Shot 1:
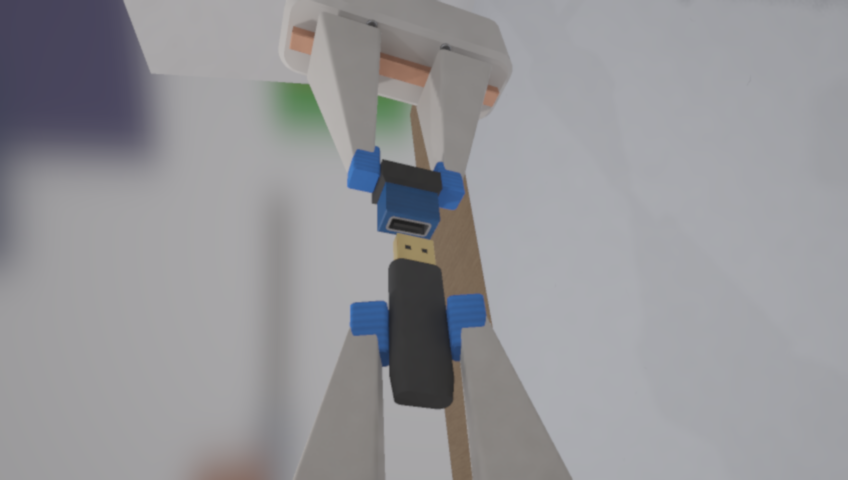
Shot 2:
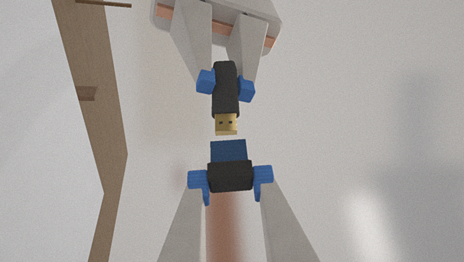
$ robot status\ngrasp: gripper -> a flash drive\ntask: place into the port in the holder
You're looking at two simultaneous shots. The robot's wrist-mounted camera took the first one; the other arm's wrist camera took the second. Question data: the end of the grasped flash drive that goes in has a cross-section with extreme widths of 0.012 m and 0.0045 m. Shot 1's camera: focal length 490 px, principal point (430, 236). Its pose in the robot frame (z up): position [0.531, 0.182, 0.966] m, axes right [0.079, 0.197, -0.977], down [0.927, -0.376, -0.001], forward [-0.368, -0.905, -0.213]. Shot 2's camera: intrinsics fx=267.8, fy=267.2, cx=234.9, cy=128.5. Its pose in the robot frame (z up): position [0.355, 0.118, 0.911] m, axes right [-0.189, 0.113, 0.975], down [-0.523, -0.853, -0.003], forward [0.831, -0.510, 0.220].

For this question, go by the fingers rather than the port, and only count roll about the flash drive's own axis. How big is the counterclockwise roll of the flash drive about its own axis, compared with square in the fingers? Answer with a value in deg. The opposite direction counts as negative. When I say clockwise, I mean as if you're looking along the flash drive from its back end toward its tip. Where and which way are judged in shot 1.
-21.9

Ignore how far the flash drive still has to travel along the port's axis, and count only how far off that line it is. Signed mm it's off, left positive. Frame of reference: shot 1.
-1 mm

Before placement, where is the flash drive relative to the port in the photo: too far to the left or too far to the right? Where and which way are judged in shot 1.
It's too far to the right.

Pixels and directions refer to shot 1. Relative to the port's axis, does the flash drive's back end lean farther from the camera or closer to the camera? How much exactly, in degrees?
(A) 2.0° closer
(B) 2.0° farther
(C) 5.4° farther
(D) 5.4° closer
D

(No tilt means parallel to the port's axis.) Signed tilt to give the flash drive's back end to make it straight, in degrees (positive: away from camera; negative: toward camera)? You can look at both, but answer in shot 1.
+5.4°

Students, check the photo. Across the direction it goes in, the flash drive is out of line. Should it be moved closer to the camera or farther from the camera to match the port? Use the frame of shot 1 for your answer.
Farther

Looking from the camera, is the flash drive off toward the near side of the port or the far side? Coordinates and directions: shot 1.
Near side

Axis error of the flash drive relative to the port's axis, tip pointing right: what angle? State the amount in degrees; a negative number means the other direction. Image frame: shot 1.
0.0
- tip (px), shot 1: (413, 241)
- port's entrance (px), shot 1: (408, 226)
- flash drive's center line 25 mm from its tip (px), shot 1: (417, 303)
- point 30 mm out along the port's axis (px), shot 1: (413, 304)
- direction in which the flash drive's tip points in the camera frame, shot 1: [-0.07, -0.68, 0.73]
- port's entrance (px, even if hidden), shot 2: (228, 145)
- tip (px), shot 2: (226, 133)
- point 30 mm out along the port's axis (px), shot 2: (225, 105)
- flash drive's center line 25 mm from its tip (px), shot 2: (225, 98)
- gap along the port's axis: 0.7 cm
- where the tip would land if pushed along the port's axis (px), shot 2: (226, 144)
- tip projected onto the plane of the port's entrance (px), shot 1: (412, 224)
